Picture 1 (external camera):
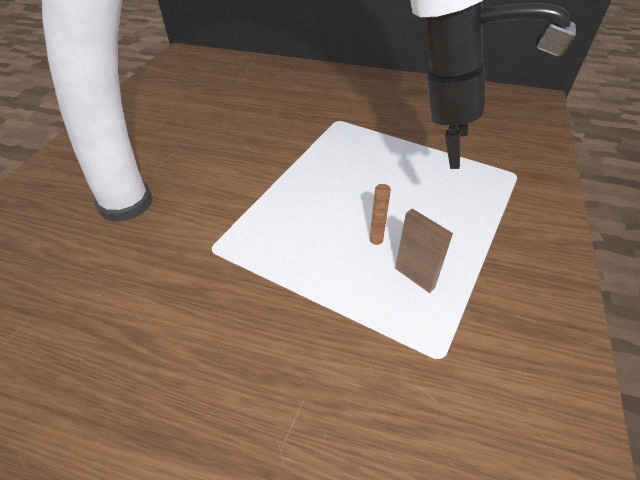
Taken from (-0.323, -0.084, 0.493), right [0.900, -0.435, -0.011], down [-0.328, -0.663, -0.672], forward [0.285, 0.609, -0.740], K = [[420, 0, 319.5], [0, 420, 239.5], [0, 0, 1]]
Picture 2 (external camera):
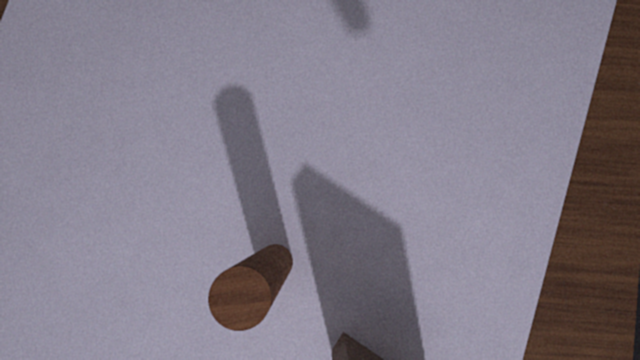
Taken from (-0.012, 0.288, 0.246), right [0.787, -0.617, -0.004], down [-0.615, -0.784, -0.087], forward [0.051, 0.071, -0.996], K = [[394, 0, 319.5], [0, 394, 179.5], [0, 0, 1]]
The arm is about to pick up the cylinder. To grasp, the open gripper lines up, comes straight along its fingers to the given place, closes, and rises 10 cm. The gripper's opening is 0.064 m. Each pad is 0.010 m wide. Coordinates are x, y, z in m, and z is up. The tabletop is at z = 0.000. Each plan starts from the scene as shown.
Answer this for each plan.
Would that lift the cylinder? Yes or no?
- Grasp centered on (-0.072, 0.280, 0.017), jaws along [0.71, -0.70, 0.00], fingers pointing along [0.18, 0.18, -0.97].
No
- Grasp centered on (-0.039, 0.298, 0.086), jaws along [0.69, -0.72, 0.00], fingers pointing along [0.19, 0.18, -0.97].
No
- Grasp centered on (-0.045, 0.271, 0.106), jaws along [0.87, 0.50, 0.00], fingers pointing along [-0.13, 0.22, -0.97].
No
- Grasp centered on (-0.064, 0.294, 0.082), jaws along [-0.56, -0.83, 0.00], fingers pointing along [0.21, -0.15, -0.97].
No
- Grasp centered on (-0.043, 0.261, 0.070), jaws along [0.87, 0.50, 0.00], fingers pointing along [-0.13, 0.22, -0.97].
No
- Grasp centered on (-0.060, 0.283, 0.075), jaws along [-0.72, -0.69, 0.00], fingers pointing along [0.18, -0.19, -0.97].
Yes
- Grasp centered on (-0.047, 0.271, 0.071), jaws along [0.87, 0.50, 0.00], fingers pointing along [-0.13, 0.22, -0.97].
No
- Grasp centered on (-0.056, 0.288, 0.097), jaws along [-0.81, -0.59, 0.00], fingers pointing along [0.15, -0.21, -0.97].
Yes
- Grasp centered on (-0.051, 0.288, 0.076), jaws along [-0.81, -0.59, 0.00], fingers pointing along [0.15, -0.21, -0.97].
Yes
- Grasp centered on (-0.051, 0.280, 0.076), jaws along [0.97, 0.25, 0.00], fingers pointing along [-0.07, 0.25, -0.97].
Yes
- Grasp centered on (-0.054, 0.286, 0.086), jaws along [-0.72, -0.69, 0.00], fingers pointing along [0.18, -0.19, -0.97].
Yes
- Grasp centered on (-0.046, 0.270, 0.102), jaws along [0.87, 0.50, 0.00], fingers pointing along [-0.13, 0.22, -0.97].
No
